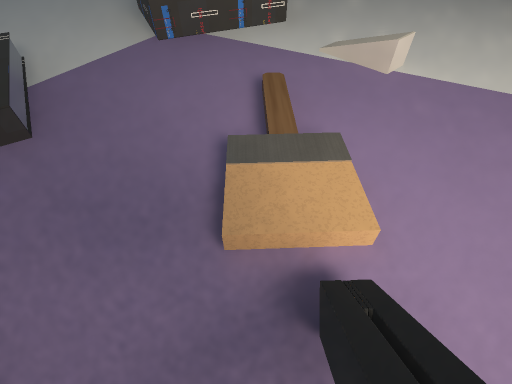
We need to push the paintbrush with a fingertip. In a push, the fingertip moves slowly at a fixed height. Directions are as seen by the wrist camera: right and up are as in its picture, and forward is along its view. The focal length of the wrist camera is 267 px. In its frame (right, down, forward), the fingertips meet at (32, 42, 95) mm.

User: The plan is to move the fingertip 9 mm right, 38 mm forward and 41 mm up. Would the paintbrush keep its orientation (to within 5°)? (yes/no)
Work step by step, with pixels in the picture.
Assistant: The push goes from (345, 308) to (337, 192).
In the picture, it goes mostly up.
The center of mass is at (285, 153).
The push's line passes right of the center of mass.
Pushing up, right of the center of mass, turns it counterclockwise.
Answer: no

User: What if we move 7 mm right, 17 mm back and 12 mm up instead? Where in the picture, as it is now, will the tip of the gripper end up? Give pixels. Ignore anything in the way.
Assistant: (389, 293)

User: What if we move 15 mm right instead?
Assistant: (387, 308)
